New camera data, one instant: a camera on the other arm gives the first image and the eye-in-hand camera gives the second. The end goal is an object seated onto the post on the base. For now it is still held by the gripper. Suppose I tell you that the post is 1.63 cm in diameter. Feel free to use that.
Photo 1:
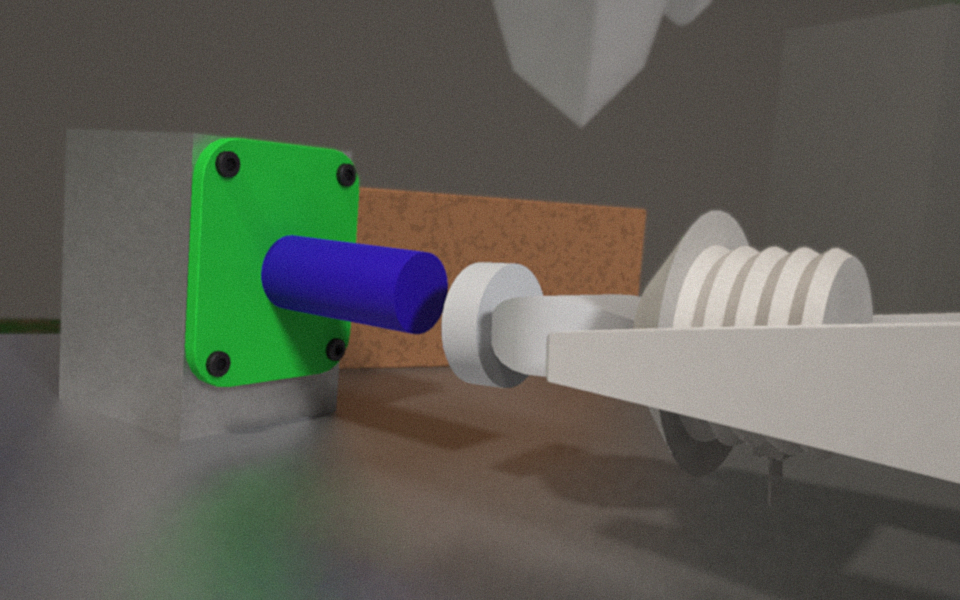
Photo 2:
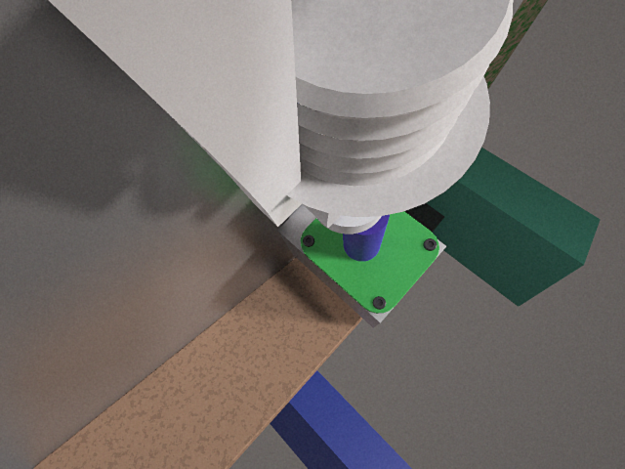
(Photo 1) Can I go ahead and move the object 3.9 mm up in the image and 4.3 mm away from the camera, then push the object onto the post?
Not yet. That move goes the wrong way. Tilt the object's tail end 4° down in the image, pivoting on its leading end. Shift the object 3.9 mm up in the image and 4.3 mm toward the camera. Then slide it straight on.
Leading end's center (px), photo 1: (478, 323)
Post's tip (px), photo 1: (421, 293)
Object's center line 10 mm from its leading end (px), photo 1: (521, 326)
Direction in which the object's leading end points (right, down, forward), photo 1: [-0.81, -0.05, 0.59]
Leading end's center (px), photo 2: (347, 198)
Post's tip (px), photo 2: (365, 212)
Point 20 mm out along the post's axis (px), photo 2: (368, 186)
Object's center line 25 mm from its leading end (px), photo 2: (352, 160)
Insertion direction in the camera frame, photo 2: [0.14, 0.32, 0.94]
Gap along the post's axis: 11.5 mm
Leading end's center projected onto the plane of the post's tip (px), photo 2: (348, 211)
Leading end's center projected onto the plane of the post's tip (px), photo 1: (432, 314)
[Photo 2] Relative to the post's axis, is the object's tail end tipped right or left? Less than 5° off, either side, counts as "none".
none
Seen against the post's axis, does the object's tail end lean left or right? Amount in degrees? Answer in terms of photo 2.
3° right
